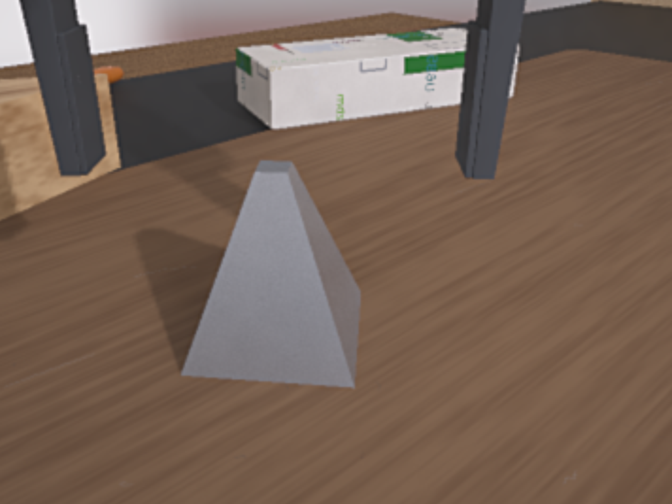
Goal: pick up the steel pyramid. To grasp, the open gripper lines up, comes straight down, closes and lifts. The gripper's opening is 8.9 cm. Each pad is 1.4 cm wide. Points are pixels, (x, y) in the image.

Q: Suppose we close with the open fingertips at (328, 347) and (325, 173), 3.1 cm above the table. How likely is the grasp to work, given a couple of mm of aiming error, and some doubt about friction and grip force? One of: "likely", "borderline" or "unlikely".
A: borderline
